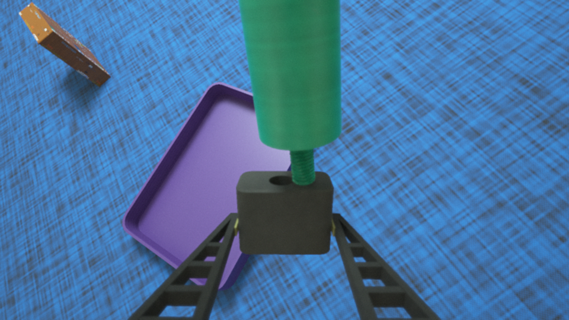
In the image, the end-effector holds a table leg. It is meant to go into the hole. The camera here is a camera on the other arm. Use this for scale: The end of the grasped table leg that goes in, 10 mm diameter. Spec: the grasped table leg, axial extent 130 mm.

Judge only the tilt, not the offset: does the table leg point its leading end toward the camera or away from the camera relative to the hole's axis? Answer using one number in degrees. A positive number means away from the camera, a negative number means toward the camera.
11
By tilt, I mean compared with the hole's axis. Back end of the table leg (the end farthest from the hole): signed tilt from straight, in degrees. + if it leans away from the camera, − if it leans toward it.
-11°
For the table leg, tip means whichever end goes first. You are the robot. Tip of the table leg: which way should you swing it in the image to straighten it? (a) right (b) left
b
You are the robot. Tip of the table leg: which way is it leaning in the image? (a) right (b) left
a
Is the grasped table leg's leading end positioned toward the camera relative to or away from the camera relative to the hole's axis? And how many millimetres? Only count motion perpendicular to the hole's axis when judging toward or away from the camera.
Toward, 1 mm
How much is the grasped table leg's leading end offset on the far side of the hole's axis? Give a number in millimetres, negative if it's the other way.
-1
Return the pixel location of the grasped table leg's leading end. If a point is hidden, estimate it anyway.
[303, 179]
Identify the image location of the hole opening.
[281, 180]
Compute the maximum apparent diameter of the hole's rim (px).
25 px
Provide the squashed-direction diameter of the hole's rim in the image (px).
10 px
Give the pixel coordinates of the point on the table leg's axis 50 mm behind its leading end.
[293, 59]
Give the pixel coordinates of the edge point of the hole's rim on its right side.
[293, 180]
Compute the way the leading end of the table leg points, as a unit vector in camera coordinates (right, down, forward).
[0.10, 0.86, 0.50]
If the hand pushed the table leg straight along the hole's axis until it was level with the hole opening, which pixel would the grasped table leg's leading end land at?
[303, 181]
